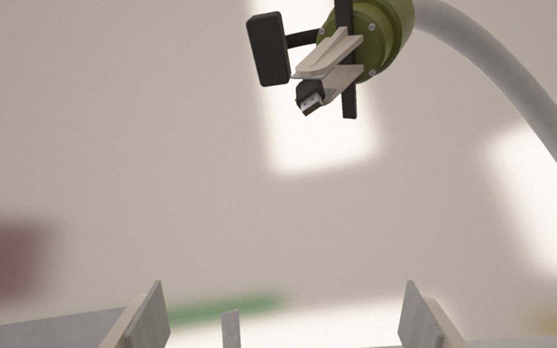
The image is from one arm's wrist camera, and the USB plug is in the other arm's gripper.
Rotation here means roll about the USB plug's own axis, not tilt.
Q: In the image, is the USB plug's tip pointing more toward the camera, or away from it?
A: toward
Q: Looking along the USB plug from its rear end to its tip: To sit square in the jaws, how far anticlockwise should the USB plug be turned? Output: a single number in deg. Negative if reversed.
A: 27.2
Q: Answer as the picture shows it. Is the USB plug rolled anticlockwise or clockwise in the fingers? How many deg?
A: anticlockwise, 27.2°
